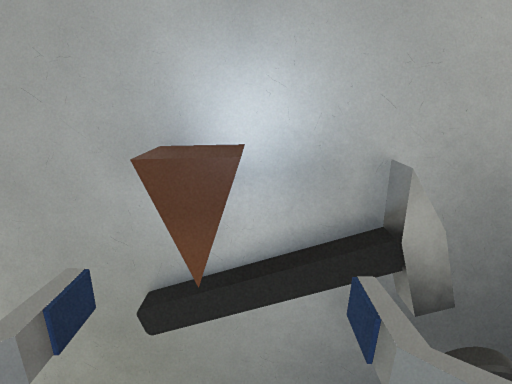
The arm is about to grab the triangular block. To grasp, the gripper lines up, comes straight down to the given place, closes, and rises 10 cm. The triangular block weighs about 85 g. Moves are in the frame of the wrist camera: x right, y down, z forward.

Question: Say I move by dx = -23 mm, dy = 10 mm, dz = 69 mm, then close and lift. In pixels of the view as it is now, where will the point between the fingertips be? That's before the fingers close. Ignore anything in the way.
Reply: [196, 265]

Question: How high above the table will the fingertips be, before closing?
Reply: 42 mm

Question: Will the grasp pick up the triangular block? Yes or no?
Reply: Yes

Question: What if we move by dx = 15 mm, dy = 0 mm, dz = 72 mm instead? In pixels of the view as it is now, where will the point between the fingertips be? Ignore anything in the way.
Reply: [262, 248]

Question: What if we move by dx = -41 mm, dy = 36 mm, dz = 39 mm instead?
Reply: [145, 339]

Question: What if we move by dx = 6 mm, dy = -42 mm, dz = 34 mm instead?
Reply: [243, 171]

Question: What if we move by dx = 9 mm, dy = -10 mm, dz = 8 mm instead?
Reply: [248, 255]
